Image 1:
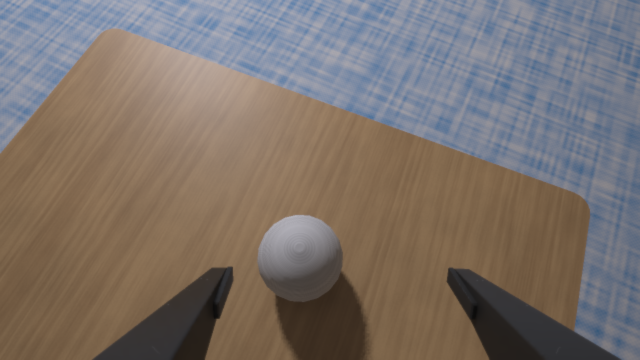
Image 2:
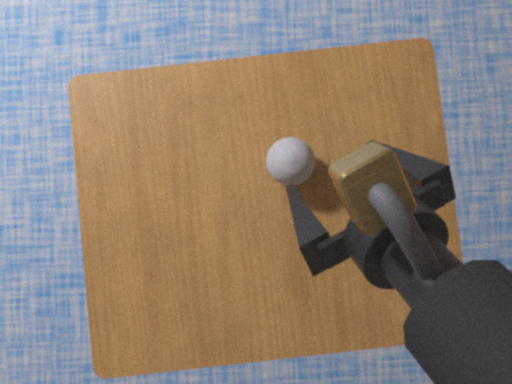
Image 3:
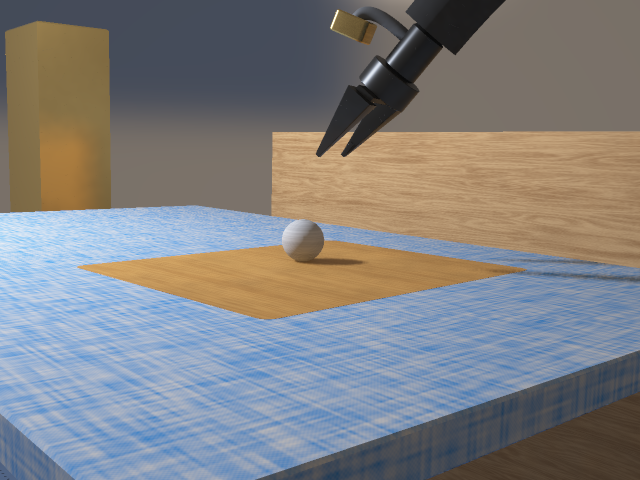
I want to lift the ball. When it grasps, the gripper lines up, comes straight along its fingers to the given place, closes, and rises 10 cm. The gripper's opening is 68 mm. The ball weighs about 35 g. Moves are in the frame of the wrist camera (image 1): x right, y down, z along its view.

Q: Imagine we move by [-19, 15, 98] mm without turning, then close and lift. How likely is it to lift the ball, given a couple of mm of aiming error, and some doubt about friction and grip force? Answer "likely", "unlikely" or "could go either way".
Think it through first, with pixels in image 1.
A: Open fingertips: [238, 258] and [358, 259]
Their height above the table: 25 mm
Way in: clear.
The fingers overlap it by 23 mm from their tips.
Width at the pads: 47 mm
Once gripped, the pads press on it head-on.
Weight: about 35 g
Center of mass: [300, 257]
The pads can hold that.
Answer: likely

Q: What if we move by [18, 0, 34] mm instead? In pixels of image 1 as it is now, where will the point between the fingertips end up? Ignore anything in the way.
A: [380, 253]

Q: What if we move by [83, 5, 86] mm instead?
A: [487, 244]
